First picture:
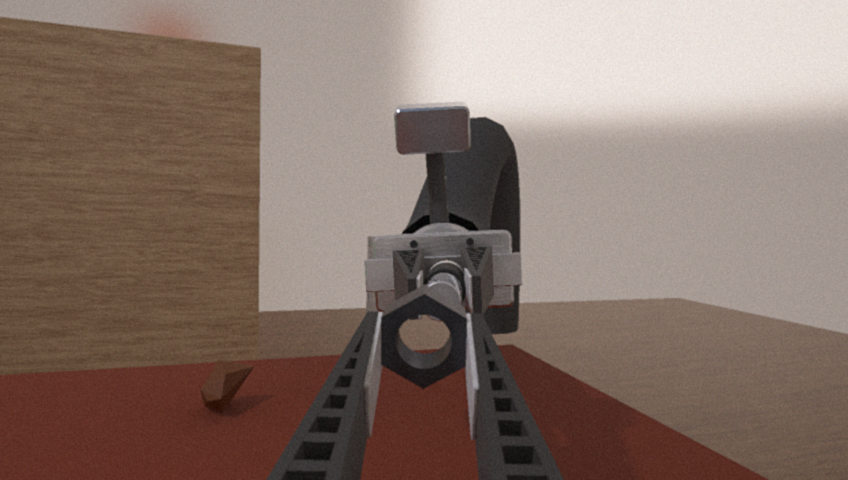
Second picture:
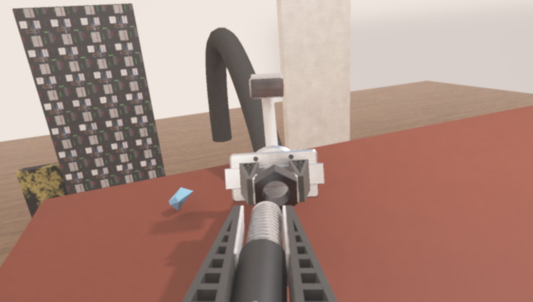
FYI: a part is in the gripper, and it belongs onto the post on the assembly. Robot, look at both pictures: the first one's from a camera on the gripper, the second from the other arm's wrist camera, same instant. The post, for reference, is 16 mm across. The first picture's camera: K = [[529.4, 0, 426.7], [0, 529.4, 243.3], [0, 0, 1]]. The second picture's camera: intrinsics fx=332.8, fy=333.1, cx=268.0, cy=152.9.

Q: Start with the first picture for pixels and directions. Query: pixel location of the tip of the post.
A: [440, 301]
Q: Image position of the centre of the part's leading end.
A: [424, 328]
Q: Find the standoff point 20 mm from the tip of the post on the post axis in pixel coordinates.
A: [438, 310]
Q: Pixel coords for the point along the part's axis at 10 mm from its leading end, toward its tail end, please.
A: [424, 338]
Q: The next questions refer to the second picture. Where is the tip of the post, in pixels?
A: [266, 214]
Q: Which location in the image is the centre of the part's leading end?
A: [276, 194]
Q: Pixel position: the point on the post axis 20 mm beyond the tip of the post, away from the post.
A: [268, 195]
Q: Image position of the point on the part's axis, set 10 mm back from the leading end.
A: [275, 187]
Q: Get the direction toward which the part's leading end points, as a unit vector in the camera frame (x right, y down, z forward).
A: [0.00, 0.27, -0.96]
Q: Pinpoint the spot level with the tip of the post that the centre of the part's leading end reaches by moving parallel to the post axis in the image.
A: [274, 221]
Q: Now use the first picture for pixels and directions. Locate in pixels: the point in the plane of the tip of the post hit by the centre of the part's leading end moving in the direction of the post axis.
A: [430, 312]
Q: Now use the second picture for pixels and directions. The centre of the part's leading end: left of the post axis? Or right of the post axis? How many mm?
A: 4.5 mm right
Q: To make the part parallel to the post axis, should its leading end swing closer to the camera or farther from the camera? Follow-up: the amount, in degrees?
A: 5.5° farther
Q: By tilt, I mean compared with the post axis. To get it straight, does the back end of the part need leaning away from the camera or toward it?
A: Toward the camera
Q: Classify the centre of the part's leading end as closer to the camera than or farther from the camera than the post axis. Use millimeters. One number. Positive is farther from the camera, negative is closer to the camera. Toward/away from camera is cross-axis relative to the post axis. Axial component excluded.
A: 3.9
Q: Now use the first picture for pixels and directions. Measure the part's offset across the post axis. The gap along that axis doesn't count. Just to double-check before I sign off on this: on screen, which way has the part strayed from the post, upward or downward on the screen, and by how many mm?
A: Downward, 4.3 mm
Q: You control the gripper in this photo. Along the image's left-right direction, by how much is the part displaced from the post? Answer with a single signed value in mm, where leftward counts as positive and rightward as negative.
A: +4.1 mm
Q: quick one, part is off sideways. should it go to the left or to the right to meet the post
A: to the right
